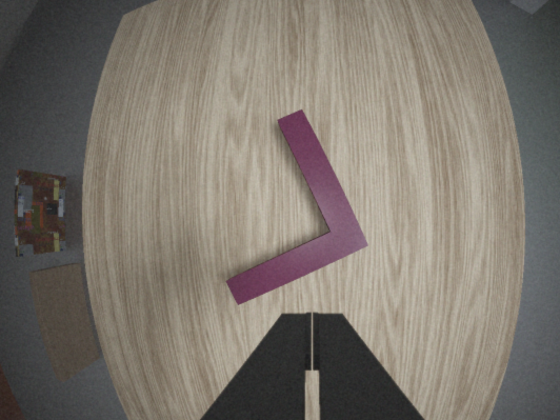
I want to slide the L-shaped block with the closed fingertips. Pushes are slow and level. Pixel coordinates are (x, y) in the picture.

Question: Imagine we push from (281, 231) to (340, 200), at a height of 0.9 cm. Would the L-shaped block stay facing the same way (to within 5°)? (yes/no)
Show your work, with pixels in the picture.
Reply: In the picture, it goes mostly right.
The center of mass is at (305, 219).
The push's line passes through the center of mass.
Pushing right, through the center of mass, slides it with almost no turn.
Answer: yes
